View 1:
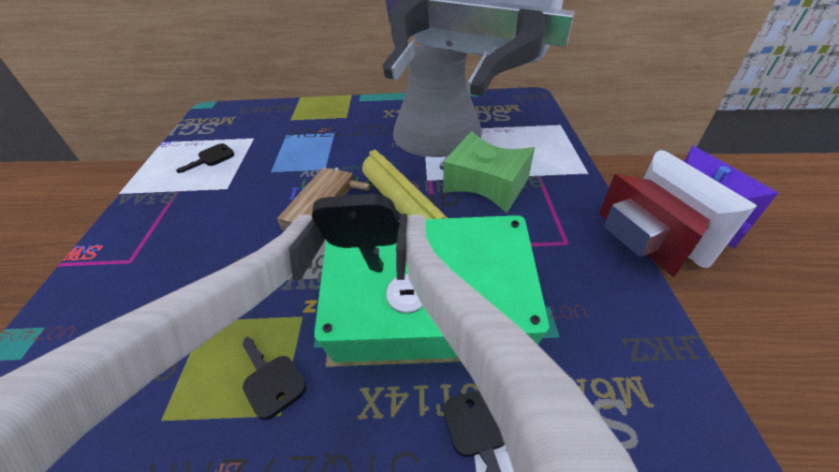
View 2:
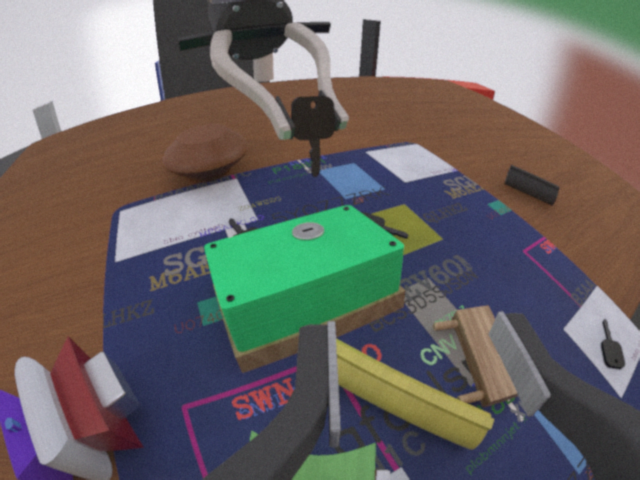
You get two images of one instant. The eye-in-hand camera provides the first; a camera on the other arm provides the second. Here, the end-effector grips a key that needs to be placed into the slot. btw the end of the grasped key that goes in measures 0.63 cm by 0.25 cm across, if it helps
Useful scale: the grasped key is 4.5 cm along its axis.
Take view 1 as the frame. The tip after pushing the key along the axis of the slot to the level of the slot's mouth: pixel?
(387, 302)

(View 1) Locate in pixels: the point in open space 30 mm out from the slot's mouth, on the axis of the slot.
(402, 257)

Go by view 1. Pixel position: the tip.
(379, 269)

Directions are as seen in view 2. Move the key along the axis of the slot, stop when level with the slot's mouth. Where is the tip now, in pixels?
(318, 222)

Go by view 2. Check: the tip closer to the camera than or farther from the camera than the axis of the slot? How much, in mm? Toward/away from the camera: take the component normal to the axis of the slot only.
Farther, 7 mm

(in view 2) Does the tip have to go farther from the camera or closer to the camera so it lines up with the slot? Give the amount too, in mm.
Closer, 7 mm

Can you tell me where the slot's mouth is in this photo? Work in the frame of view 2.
(307, 229)

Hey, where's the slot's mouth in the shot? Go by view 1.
(406, 292)

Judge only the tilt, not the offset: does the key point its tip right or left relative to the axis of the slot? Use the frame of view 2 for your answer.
Left

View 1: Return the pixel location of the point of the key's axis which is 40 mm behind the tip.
(352, 210)

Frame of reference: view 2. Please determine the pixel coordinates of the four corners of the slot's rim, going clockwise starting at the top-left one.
(301, 230), (312, 227), (313, 229), (303, 232)

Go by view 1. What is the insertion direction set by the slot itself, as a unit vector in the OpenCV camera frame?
[0.03, 0.56, 0.83]

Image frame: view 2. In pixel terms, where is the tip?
(314, 176)

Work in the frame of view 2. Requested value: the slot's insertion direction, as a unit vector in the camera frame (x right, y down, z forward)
[0.06, 0.85, 0.52]

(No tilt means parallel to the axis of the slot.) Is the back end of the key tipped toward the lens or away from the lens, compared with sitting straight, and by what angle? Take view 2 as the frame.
Away from the lens, 5°

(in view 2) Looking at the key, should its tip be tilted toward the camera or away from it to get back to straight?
away

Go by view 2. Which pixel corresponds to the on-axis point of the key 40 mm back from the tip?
(313, 105)

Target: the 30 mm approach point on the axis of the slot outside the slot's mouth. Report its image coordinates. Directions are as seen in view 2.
(303, 181)

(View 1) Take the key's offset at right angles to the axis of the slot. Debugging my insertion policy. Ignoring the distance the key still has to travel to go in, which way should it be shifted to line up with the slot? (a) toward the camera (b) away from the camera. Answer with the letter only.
b

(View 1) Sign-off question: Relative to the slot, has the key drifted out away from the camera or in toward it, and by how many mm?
In toward the camera, 3 mm
